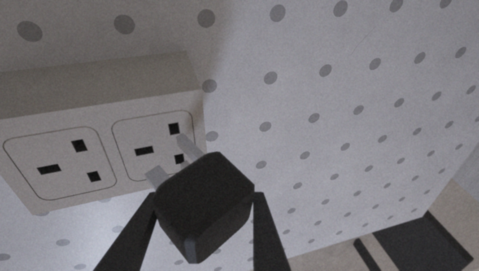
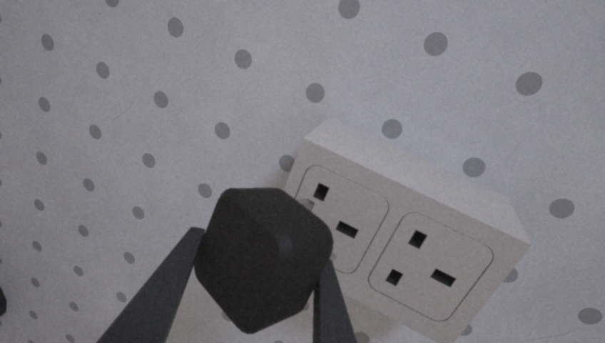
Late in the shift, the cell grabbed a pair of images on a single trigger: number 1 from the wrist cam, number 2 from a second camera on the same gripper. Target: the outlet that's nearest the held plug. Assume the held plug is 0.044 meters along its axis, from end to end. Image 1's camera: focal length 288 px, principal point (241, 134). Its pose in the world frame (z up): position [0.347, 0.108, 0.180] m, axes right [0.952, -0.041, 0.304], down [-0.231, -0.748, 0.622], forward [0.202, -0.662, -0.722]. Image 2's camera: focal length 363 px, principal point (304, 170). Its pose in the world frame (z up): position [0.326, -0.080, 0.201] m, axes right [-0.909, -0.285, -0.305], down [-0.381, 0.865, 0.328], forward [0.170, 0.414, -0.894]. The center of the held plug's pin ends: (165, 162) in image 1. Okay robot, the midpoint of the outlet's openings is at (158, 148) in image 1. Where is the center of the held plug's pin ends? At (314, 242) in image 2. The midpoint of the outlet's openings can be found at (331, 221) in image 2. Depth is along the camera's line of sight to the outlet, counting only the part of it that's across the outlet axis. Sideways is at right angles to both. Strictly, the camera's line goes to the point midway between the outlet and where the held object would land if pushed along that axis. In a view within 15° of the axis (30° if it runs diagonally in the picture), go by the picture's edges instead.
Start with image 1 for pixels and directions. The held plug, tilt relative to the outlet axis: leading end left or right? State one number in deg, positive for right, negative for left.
-26.5

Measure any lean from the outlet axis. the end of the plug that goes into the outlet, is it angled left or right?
left

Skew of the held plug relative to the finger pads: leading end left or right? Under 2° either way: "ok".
Left

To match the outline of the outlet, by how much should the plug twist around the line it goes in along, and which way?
Clockwise, 1.6°.

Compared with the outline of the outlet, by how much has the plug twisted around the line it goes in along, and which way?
Anticlockwise, 1.6°.

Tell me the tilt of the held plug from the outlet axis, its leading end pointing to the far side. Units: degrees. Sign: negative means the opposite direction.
-8.9

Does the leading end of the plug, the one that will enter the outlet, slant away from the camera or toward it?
toward

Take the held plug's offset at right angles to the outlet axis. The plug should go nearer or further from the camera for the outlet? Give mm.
Further, 3.4 mm.
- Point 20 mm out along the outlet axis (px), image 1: (163, 175)
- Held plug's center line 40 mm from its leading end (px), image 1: (219, 221)
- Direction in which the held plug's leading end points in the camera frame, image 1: [-0.68, -0.59, 0.43]
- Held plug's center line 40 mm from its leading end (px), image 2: (242, 258)
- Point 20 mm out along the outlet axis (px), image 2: (319, 245)
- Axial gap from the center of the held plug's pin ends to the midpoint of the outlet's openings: 15.1 mm
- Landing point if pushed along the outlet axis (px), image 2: (324, 225)
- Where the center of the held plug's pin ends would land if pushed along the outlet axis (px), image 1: (162, 142)
